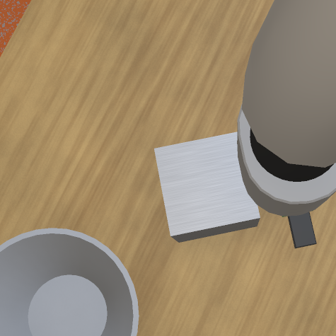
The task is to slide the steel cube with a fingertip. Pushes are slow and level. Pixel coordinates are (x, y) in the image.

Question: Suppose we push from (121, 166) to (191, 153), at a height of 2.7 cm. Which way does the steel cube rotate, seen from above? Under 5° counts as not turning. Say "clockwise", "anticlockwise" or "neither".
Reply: clockwise
